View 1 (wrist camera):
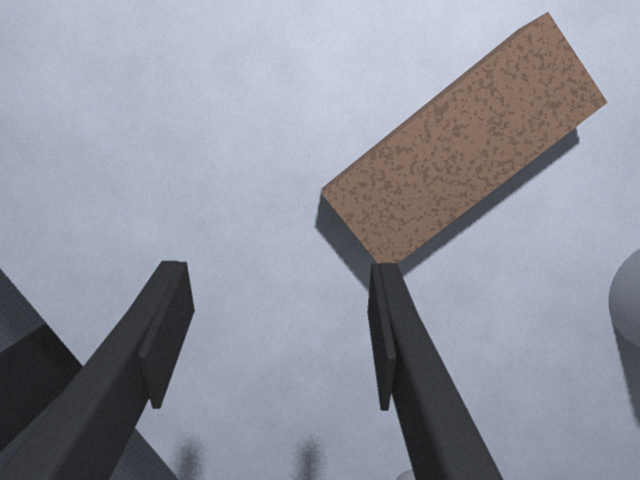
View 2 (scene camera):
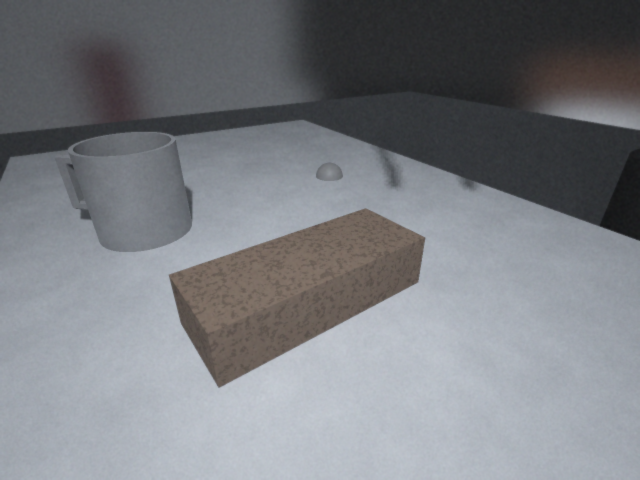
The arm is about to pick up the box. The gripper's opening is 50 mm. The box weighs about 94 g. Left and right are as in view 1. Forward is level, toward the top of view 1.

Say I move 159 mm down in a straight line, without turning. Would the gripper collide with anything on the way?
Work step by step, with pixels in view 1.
Path of the gripper's tip: (280, 287) to (300, 210)
Height above the table: 185 mm to 26 mm
After 144 mm, a finger hits the box at (349, 227).
Answer: Yes.
